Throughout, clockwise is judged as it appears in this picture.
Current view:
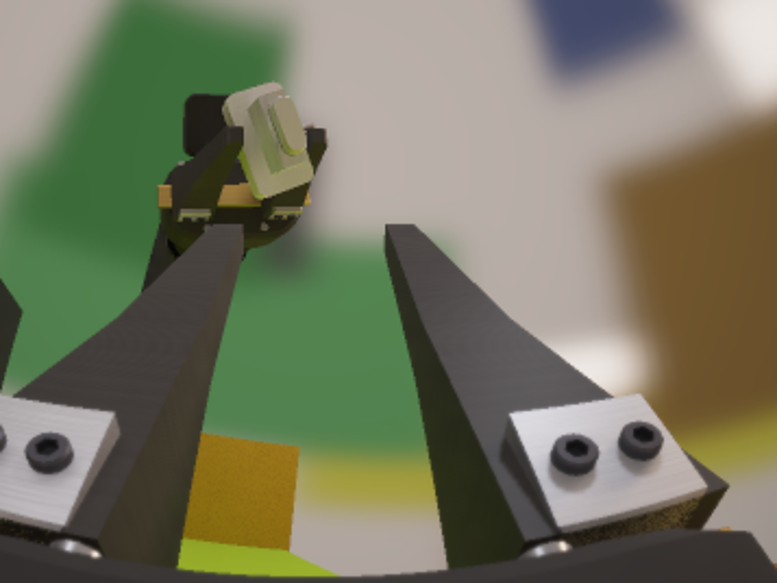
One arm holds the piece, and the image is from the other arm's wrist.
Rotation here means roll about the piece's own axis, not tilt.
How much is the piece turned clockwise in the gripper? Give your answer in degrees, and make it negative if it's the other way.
-19

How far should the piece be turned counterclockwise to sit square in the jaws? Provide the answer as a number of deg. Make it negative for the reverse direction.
-19
